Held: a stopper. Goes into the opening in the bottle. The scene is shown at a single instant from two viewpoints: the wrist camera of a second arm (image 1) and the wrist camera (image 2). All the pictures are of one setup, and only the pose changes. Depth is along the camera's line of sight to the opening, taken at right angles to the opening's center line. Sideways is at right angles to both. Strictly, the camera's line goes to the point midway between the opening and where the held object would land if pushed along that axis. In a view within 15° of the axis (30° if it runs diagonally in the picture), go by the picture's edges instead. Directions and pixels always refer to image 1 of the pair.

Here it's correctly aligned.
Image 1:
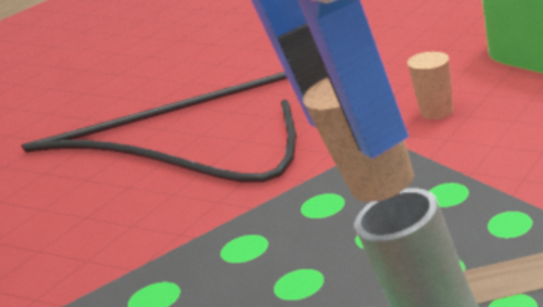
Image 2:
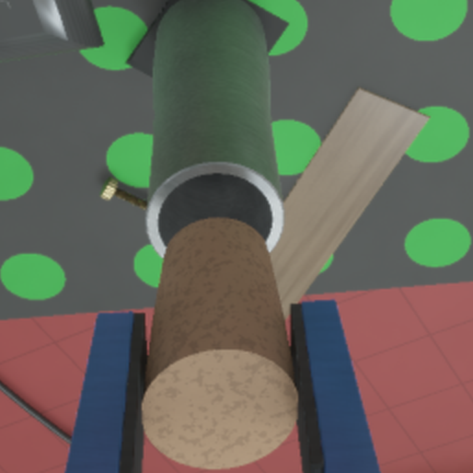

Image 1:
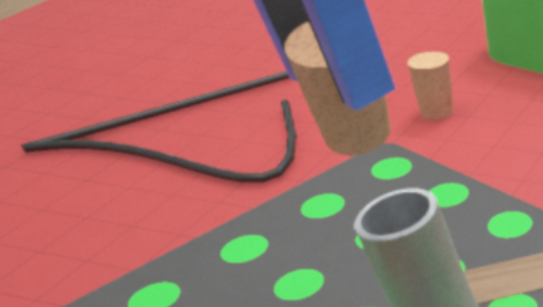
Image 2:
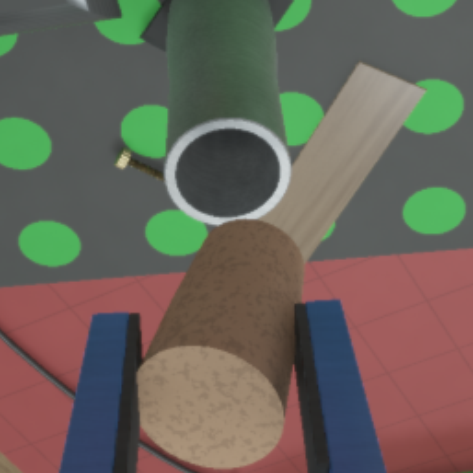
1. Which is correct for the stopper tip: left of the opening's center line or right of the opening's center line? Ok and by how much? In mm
left, 1.4 mm

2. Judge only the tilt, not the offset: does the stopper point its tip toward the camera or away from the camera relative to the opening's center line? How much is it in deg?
away, 14°

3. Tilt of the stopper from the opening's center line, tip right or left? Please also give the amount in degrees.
left, 4°

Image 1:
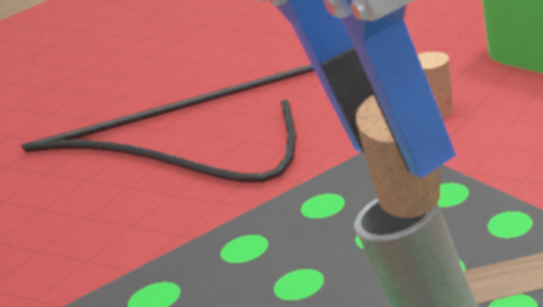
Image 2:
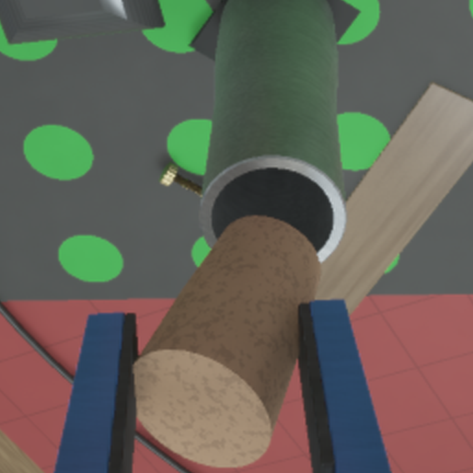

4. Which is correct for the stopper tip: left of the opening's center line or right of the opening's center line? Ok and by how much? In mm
right, 6.7 mm

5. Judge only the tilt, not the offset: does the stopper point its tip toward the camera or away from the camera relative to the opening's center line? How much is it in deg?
away, 16°

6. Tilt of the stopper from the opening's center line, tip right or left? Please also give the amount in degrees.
left, 9°

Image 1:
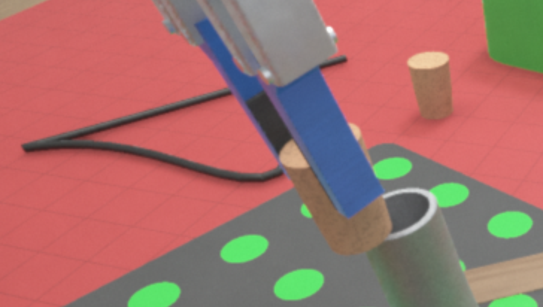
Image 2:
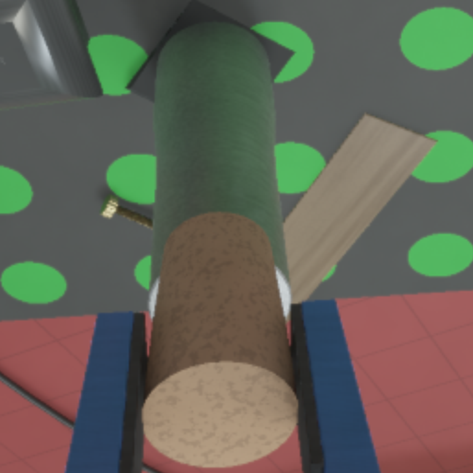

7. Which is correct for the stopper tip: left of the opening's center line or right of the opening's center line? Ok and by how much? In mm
left, 13.5 mm

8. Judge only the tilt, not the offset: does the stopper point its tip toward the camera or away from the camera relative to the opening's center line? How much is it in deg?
0°

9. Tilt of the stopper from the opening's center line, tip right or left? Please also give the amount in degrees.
0°

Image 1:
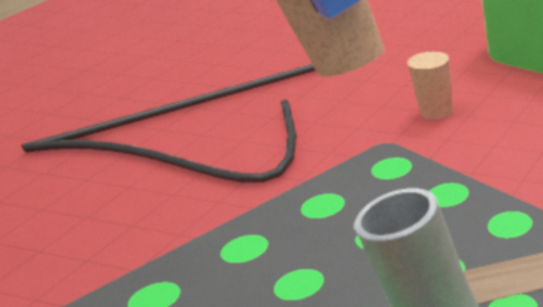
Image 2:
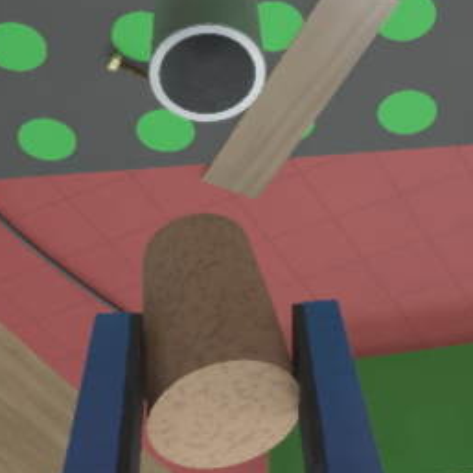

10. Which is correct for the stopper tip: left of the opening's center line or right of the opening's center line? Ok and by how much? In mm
right, 5.2 mm

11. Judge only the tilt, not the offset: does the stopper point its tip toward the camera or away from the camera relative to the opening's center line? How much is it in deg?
toward, 7°

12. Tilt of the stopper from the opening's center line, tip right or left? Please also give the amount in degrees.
right, 3°
